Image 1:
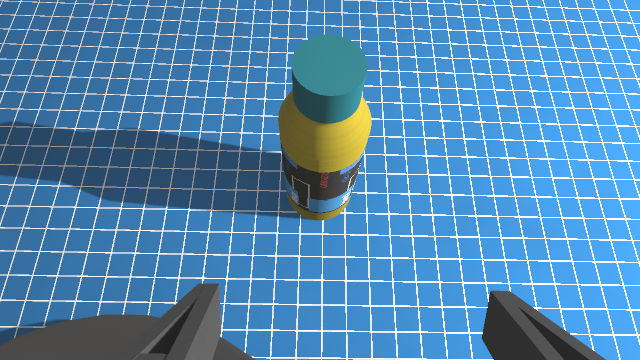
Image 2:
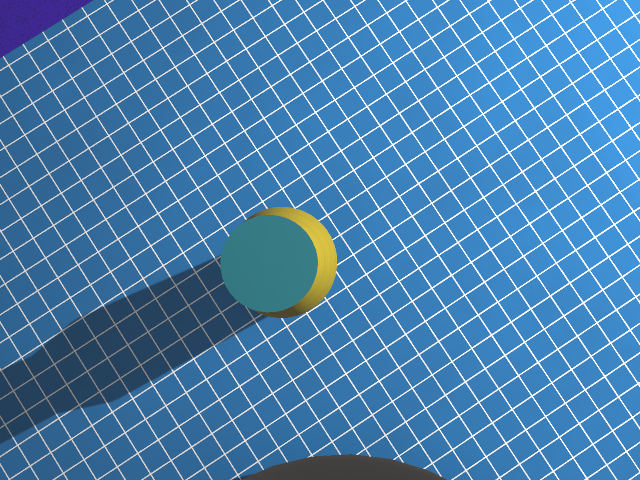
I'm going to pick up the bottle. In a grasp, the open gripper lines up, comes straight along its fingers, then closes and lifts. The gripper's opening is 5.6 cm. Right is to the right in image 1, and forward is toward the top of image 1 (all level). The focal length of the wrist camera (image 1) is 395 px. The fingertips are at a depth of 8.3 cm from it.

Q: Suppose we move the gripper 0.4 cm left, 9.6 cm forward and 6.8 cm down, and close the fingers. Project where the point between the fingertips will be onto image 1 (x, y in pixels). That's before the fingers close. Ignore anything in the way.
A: (321, 106)

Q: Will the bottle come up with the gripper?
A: Yes
